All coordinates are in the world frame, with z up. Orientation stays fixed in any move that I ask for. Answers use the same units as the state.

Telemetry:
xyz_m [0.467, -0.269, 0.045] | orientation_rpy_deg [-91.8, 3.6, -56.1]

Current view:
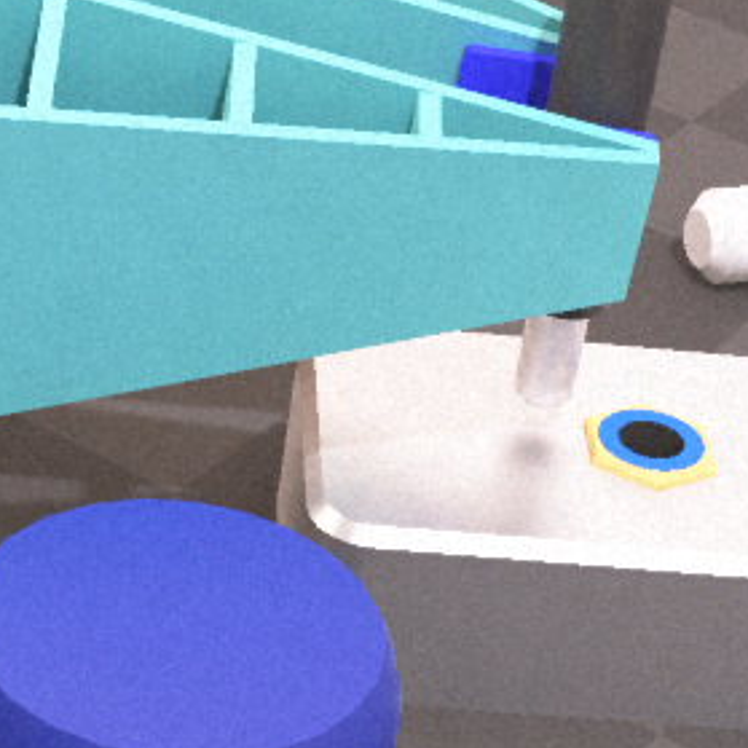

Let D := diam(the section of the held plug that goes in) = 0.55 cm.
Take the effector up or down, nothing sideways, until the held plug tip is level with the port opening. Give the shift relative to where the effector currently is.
[0.000, 0.000, -0.001]
